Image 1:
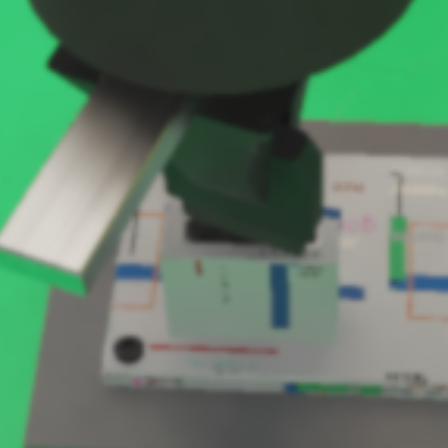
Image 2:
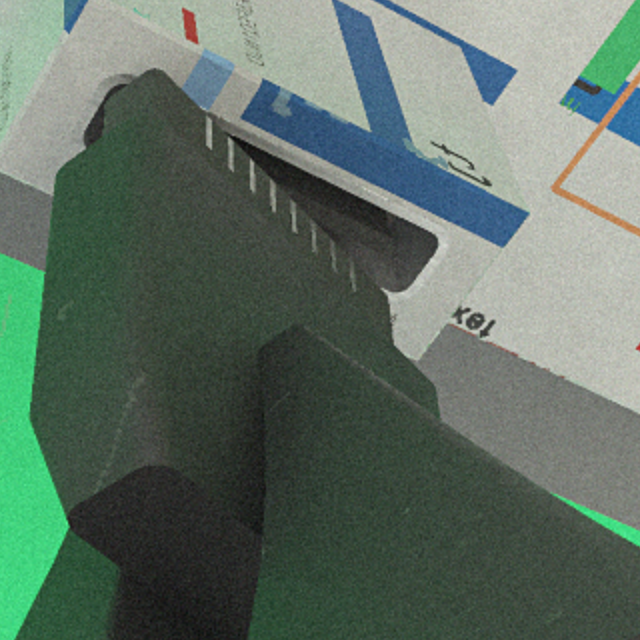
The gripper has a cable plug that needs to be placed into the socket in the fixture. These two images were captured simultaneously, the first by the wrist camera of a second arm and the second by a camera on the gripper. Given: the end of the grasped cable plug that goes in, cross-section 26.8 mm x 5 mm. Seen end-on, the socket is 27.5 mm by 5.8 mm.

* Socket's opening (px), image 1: x=251, y=231
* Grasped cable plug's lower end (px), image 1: x=245, y=227
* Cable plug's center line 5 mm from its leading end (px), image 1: x=244, y=214
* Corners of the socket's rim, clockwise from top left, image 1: x=185, y=218, x=318, y=223, x=317, y=245, x=183, y=240
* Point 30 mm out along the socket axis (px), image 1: x=246, y=134
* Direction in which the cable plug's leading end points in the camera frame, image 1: [0.01, 0.44, 0.90]
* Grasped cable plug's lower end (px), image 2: x=254, y=205
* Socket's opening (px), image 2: x=266, y=193
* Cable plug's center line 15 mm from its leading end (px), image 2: x=258, y=347
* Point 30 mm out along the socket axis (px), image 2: x=314, y=452
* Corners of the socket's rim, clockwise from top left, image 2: x=115, y=77, x=445, y=238, x=402, y=297, x=76, y=144
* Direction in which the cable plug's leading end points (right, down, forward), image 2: [-0.02, -0.69, 0.72]
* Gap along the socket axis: 2.0 mm
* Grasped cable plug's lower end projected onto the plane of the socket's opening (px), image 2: x=251, y=192
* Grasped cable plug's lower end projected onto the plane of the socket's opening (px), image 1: x=246, y=233
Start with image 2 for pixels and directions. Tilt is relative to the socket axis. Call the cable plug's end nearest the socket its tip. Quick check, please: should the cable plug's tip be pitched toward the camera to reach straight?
No
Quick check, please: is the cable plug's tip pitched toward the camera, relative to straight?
Yes
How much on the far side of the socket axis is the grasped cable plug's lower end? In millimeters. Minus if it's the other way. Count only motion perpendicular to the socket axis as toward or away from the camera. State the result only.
-0.3
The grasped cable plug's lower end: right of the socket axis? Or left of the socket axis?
Left
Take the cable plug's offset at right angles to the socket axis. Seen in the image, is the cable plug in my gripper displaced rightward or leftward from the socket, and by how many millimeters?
Leftward, 1.0 mm
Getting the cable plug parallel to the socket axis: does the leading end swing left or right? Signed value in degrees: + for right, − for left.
-5
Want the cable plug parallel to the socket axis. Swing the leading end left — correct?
Yes
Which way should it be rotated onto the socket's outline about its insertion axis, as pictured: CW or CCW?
CCW
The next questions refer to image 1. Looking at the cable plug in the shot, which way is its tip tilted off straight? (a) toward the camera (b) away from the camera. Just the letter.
b
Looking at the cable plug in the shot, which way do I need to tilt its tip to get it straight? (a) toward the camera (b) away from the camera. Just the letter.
a
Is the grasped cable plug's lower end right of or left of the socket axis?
Left
